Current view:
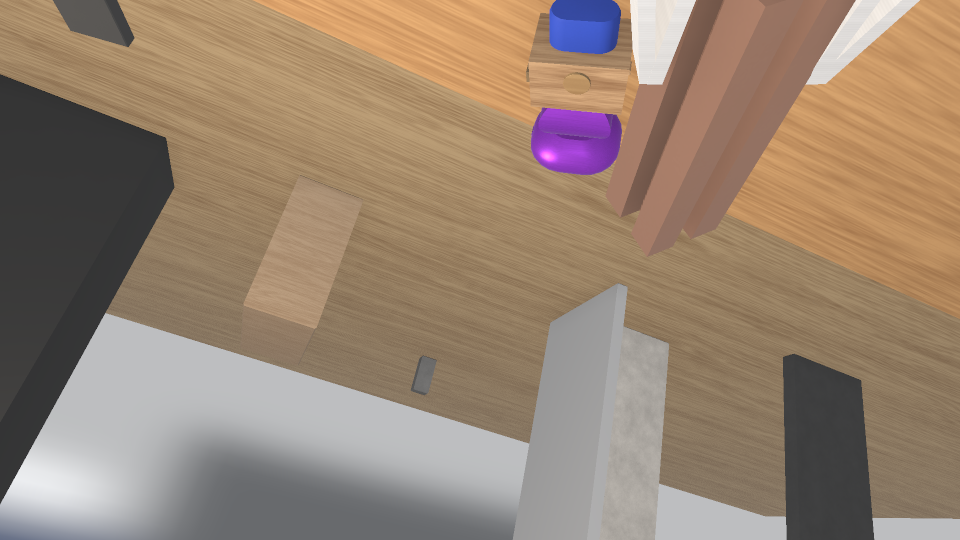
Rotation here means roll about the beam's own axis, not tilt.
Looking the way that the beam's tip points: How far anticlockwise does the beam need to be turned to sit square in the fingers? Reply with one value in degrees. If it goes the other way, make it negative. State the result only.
-24
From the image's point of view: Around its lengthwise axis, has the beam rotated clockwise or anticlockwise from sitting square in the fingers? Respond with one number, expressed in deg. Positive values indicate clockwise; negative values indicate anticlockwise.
-24
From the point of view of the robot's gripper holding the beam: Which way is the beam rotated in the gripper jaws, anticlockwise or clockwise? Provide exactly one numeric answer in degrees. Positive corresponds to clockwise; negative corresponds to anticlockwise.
-24
